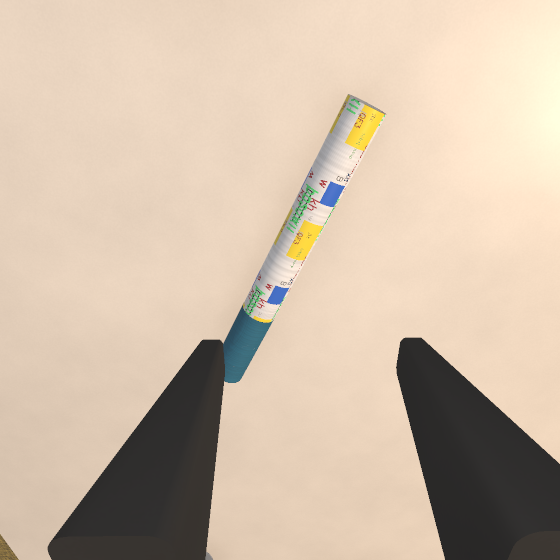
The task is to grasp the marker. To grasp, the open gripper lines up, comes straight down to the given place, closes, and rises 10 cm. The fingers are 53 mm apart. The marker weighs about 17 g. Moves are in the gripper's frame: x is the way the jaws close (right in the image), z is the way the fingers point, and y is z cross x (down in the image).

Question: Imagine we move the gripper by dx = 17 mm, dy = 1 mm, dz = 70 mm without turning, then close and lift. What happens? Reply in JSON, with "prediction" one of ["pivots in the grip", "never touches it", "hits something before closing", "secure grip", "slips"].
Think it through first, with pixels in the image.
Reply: Open fingertips: [279, 254] and [399, 253]
Their height above the table: 6 mm
Way in: a finger hits the marker at [279, 276].
Answer: {"prediction": "hits something before closing"}

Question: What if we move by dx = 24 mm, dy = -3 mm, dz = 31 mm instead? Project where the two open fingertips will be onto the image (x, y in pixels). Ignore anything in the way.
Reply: [299, 295] and [446, 293]

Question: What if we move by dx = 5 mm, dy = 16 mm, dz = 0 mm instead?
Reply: [243, 394] and [407, 392]
